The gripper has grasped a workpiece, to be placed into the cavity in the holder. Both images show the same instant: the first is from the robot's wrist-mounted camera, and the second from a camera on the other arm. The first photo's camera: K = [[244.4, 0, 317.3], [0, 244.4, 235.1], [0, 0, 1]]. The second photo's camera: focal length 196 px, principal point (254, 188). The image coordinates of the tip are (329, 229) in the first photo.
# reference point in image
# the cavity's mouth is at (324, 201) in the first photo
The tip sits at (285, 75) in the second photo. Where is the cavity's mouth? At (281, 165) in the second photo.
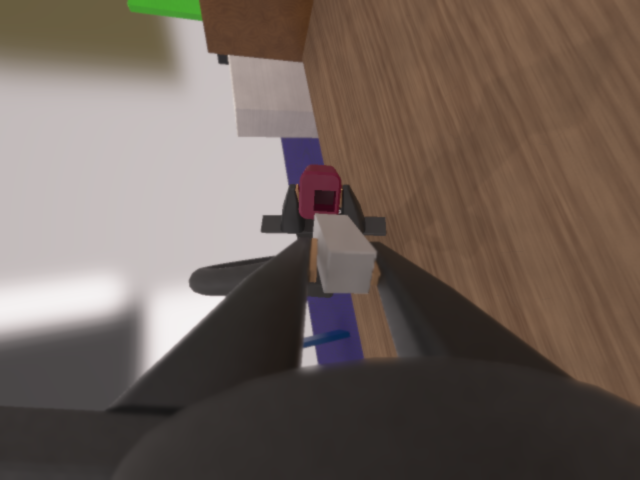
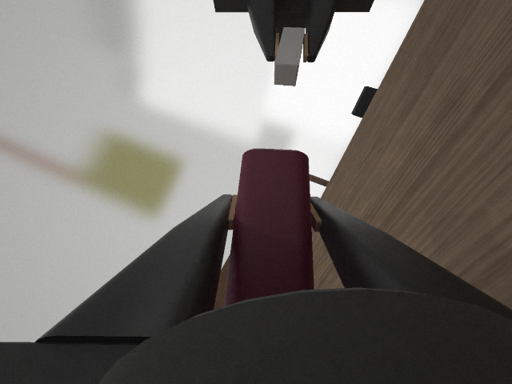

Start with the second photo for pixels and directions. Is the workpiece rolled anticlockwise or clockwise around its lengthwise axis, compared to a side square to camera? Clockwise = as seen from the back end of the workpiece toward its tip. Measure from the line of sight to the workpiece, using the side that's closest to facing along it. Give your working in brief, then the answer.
Across its tip, its midline runs from (274, 75) to (296, 76)
Square to the camera, that would run from (274, 73) to (295, 77)
So it's rolled about 7° clockwise
So: clockwise
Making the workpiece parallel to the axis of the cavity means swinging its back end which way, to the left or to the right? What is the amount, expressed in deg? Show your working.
Tip at (285, 75)
30 mm back along its center line: (291, 47)
If it were straight, that would be at (285, 47)
The difference has a component of 5.5 px to the right
At about 1.43 px/mm, that's 5.5 / 1.43 = 3.8 mm
Its back end leans asin(3.8 / 30) = 7° that way, so its tip points to the left
So: left, 7°
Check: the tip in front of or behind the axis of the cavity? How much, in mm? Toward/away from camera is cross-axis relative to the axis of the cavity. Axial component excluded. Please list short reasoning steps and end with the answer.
The second photo: tip at (285, 75), cavity at (281, 165)
The first photo: tip at (329, 229), cavity at (324, 201)
Let g be the gap along the axis, d the offset away from the second photo's camera, and s the offset to the right in the second photo
s ≈ 0.8 mm
In the second photo it looks 57.7 mm out along the axis: 0.85 g - 0.53 d = 57.7
In the first photo it looks 13.2 mm out along the axis: 0.21 g - 0.95 d + 0.21 s = 13.2
Solving: g = 68.8 mm, d = 1.5 mm
So: behind, 1.5 mm
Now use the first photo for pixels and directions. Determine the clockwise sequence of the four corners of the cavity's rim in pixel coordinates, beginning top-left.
(314, 189), (336, 191), (334, 212), (313, 210)
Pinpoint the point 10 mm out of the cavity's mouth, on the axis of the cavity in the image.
(324, 204)
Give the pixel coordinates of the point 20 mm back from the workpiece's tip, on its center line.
(337, 247)
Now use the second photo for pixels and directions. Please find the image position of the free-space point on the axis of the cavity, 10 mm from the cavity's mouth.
(282, 148)
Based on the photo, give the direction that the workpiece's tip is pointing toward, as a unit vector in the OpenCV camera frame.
[-0.21, 0.90, -0.39]
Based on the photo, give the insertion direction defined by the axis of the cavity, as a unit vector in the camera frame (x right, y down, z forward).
[-0.08, 0.91, -0.41]
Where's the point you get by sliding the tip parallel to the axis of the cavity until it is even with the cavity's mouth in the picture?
(283, 166)
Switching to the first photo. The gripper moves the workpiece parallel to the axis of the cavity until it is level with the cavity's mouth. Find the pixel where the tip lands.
(326, 198)
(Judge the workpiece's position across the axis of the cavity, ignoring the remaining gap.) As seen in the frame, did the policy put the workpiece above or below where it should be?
Above
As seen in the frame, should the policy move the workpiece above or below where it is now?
Below
